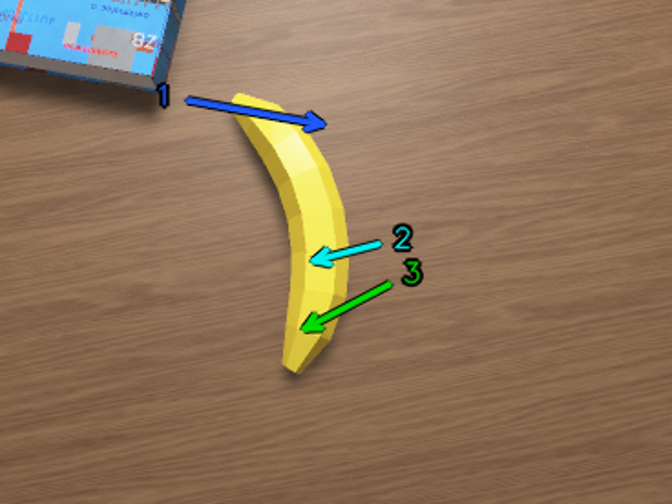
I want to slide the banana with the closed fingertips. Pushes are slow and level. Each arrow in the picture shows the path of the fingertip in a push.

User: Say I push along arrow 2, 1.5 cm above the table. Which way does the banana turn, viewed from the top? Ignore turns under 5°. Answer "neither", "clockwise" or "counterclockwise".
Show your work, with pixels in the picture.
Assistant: The push goes from (378, 244) to (314, 260).
In the picture, it goes mostly left.
The center of mass is at (302, 217).
The push's line passes below the center of mass.
Pushing left, below the center of mass, turns it clockwise.
Answer: clockwise
